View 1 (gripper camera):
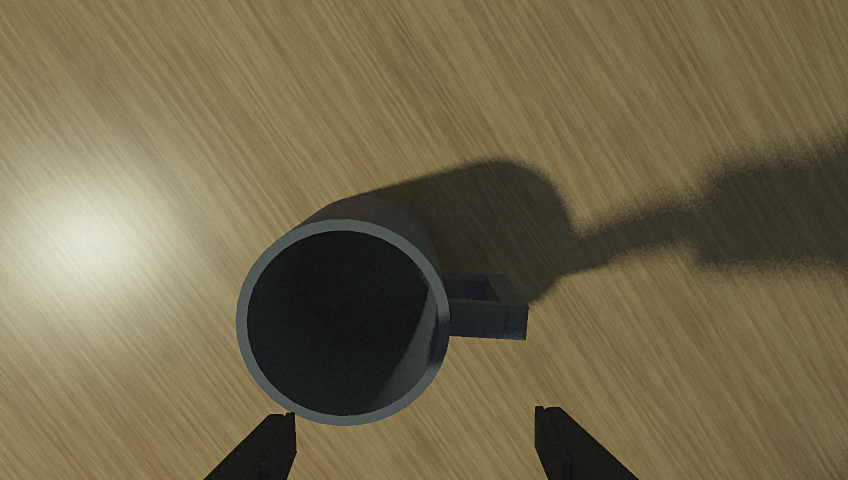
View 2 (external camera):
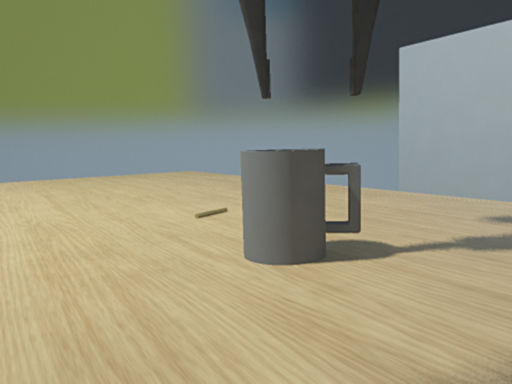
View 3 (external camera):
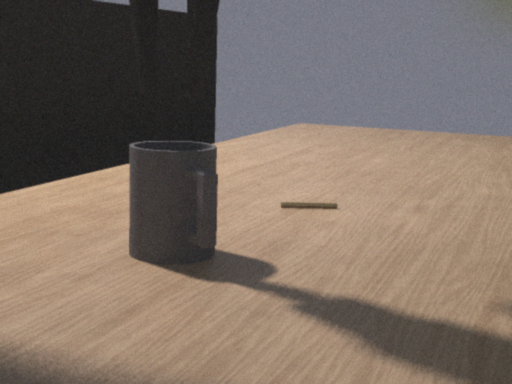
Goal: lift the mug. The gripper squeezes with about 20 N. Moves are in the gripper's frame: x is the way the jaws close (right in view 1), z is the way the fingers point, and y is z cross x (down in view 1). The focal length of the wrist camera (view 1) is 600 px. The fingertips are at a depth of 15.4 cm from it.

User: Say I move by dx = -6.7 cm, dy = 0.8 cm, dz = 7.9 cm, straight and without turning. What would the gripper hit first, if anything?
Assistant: The mug
